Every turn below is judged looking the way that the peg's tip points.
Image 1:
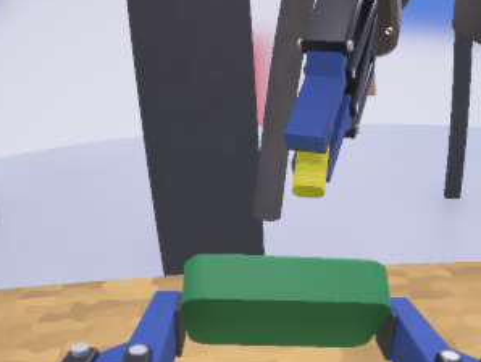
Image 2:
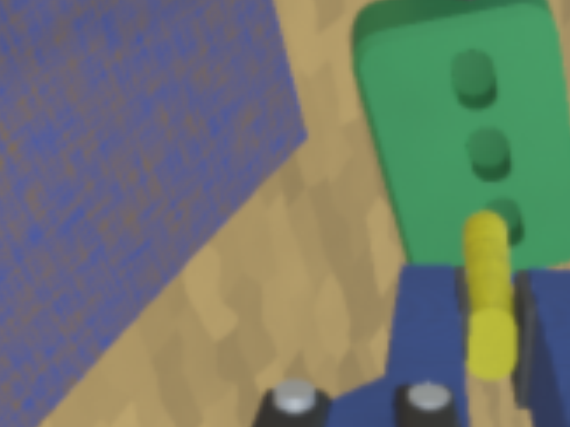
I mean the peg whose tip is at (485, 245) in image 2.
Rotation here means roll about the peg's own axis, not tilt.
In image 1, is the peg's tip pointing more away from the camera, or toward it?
toward

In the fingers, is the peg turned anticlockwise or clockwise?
anticlockwise

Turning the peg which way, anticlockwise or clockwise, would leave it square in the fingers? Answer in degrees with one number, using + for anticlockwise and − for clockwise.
-5
